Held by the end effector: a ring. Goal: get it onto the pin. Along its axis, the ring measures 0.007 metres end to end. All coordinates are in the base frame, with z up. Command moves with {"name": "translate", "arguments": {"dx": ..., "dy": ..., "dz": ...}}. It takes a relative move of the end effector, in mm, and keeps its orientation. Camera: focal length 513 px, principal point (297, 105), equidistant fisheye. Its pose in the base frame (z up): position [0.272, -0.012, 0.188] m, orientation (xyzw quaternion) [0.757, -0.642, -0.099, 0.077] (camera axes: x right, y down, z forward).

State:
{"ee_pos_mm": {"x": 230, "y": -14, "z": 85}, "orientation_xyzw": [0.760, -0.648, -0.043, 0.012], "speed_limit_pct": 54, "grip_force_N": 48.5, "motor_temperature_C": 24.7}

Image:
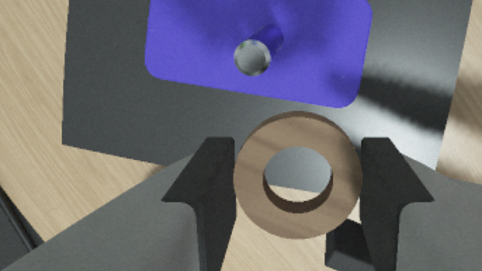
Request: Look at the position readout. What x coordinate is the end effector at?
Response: 230
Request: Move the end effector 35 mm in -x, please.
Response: {"name": "translate", "arguments": {"dx": -35, "dy": 0, "dz": 0}}
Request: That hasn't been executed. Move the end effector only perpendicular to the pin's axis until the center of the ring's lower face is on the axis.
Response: {"name": "translate", "arguments": {"dx": 20, "dy": 16, "dz": 0}}
